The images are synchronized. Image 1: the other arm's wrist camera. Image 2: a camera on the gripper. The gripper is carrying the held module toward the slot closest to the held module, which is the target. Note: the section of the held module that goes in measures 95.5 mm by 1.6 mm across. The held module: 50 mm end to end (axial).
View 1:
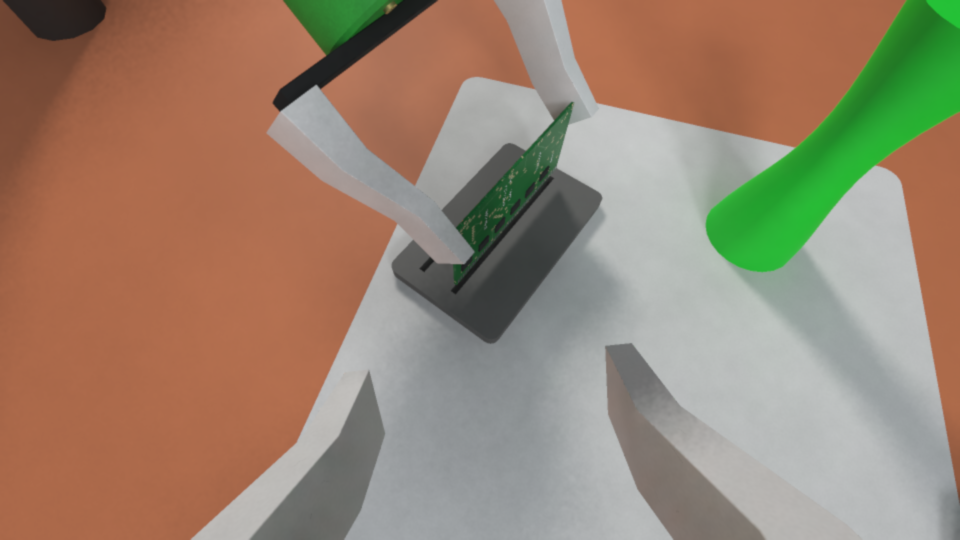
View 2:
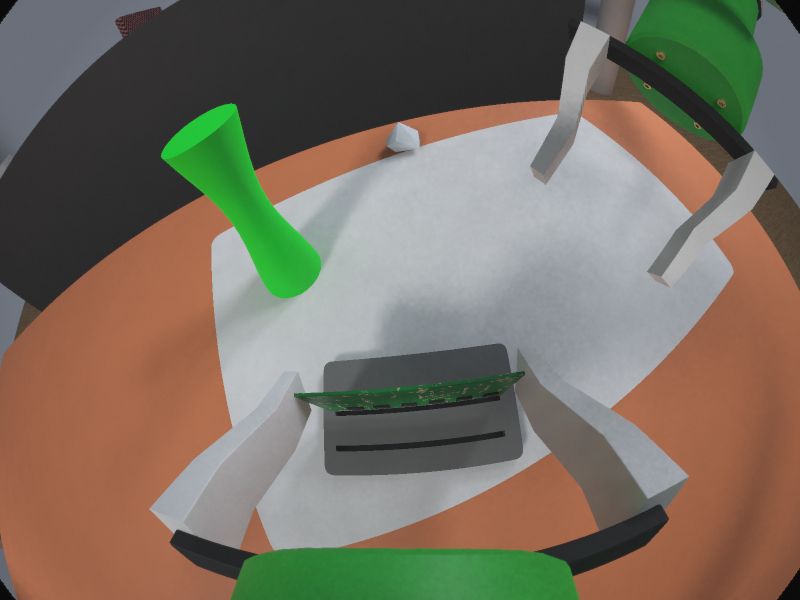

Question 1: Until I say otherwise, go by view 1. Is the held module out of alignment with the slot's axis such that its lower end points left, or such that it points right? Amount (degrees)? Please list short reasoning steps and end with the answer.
Lower end at [508, 222]
30 mm back along its center line: [514, 188]
If it were straight, that would be at [514, 188]
The difference has a component of 0.1 px left
At about 2.04 px/mm, that's 0.1 / 2.04 = 0.0 mm
Its tail end leans asin(0.0 / 30) = 0° that way
Final answer: 0 deg
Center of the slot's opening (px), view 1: [506, 230]
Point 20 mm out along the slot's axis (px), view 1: [509, 210]
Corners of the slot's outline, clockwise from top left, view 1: [548, 175], [553, 178], [456, 293], [451, 289]
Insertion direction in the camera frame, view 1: [-0.01, 0.46, 0.89]
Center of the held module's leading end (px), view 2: [415, 404]
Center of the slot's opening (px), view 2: [416, 407]
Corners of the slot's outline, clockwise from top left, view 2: [336, 410], [498, 394], [499, 400], [336, 416]
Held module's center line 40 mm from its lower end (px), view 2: [408, 392]
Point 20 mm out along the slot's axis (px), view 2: [414, 403]
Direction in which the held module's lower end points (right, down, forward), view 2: [0.13, 0.46, 0.88]
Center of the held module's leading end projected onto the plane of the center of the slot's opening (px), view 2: [416, 406]
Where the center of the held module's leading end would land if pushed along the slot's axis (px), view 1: [507, 230]
